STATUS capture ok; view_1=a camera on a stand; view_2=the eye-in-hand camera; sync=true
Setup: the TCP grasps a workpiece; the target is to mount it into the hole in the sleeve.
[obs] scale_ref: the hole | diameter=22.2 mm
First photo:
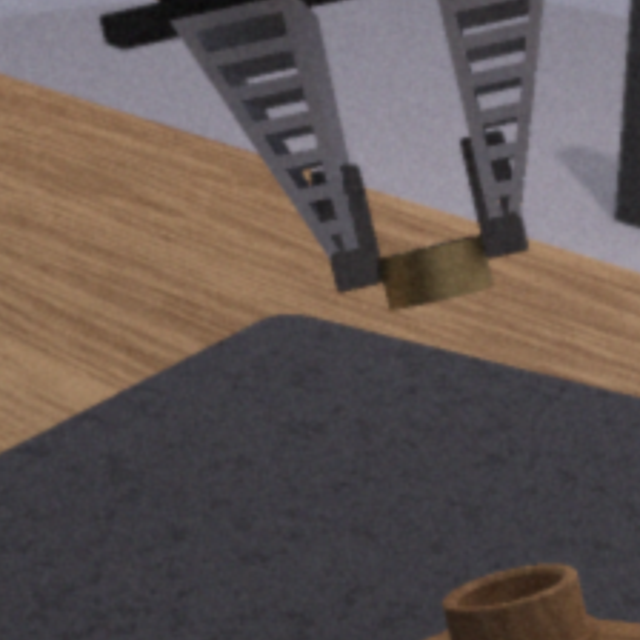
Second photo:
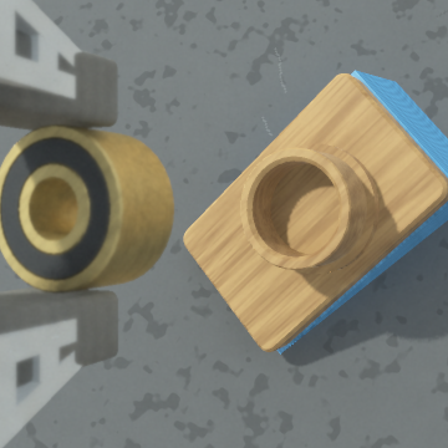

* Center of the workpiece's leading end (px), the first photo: [441, 297]
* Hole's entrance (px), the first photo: [509, 586]
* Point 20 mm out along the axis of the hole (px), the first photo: [486, 491]
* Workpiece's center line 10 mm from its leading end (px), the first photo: [430, 248]
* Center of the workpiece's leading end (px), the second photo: [110, 208]
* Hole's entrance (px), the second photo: [292, 208]
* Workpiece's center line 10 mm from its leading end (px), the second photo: [56, 208]
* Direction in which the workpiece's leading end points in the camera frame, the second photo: [0.36, -0.01, 0.93]
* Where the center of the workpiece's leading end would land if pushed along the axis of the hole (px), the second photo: [292, 208]
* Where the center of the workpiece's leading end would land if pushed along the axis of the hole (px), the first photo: [509, 586]
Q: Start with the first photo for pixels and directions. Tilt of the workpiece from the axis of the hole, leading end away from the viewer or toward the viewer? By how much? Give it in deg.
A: 0°
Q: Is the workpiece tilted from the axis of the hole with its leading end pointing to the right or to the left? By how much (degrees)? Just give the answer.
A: 0°
